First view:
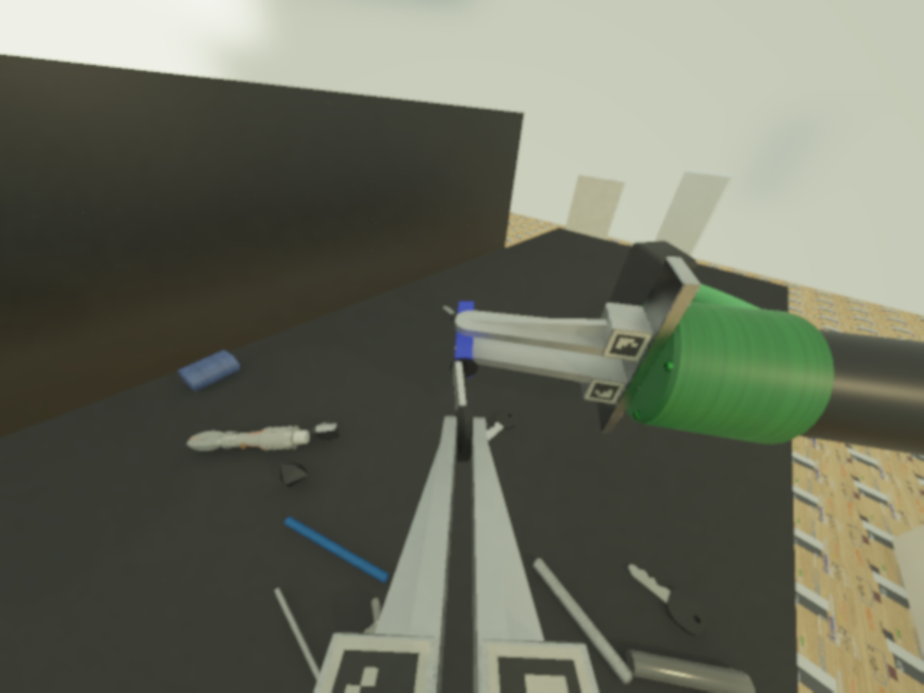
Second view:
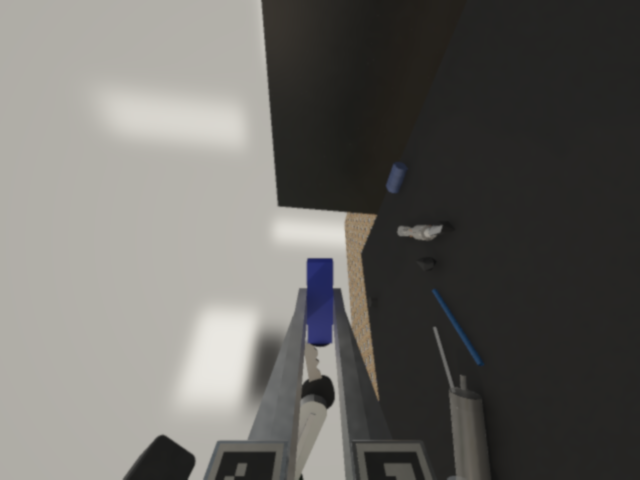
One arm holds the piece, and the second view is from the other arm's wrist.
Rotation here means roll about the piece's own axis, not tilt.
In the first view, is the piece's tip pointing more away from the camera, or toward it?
away

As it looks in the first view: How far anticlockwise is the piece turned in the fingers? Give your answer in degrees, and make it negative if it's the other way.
-13.0

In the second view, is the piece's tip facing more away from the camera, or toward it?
toward
